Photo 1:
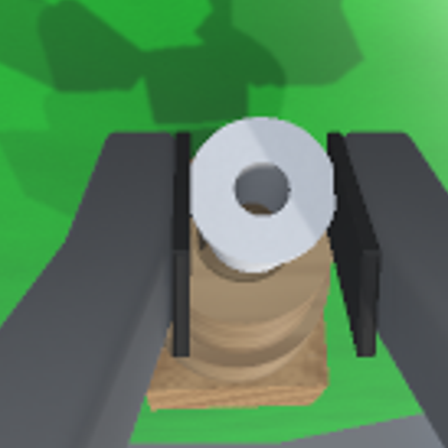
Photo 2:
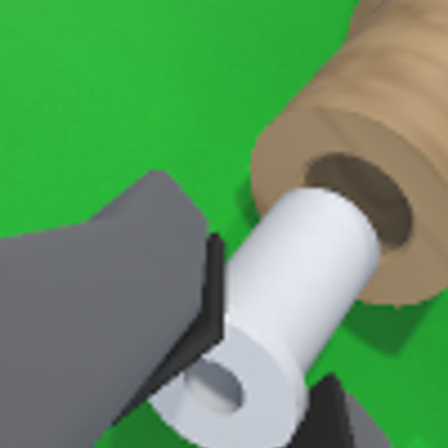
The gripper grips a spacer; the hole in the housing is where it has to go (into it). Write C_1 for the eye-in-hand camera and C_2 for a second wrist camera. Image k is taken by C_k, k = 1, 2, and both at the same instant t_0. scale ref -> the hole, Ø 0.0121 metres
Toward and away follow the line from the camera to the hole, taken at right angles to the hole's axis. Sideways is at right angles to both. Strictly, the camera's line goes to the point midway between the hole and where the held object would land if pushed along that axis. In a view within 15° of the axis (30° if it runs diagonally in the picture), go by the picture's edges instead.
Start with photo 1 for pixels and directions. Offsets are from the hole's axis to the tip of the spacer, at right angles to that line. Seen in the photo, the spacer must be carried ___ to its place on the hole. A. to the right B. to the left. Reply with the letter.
B
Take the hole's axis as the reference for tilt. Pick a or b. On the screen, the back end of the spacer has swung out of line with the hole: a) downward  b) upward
a
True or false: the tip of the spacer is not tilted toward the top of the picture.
False
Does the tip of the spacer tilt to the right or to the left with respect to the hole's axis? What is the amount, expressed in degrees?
0°
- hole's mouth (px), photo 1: [243, 231]
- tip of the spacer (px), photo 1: [252, 225]
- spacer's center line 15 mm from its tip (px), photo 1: [258, 203]
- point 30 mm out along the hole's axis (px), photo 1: [255, 162]
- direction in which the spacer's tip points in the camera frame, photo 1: [0.00, 0.28, 0.96]
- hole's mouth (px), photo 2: [353, 209]
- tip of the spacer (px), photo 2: [323, 238]
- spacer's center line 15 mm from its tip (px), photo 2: [255, 331]
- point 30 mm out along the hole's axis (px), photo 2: [197, 404]
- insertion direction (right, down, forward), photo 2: [0.50, -0.52, 0.69]
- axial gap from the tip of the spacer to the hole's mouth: 6.7 mm
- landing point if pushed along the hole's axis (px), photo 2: [354, 200]
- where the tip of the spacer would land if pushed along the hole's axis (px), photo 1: [250, 238]
